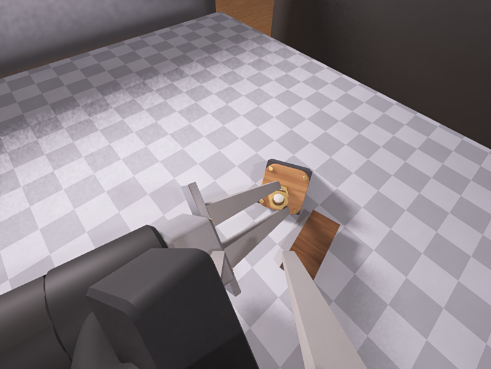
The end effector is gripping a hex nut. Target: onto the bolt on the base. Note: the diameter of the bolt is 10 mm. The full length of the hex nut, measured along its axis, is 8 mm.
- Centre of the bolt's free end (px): (278, 197)
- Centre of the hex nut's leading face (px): (278, 197)
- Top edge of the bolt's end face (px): (278, 192)
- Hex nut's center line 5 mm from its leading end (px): (278, 199)
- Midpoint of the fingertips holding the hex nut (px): (283, 196)
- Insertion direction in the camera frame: [0.20, -0.15, 0.97]
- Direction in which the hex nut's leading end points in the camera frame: [0.14, -0.17, 0.98]
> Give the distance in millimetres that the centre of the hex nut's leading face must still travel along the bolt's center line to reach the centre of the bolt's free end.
Can't tell exactly from nearly end-on: about 0 to 4 mm. A side view would settle it.
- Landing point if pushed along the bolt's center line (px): (278, 197)
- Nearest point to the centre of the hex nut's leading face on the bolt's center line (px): (278, 197)
